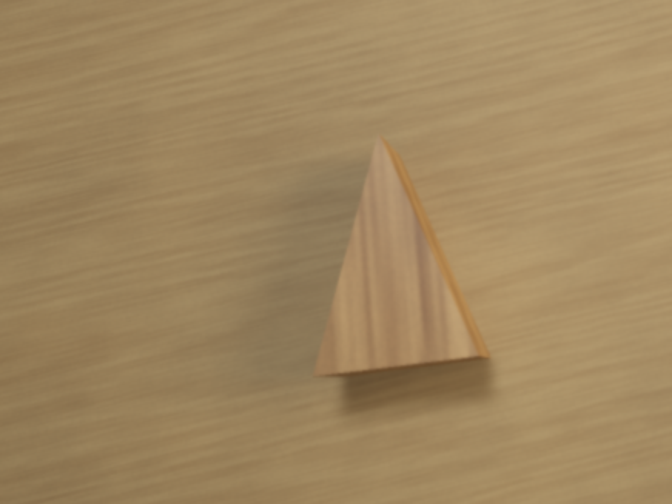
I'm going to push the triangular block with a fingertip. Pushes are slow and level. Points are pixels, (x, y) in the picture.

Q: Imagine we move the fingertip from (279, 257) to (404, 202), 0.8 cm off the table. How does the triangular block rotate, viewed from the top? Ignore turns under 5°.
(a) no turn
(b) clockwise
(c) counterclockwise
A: b

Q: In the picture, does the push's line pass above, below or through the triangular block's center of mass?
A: Above it

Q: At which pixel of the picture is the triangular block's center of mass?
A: (401, 290)

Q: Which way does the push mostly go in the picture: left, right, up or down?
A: right
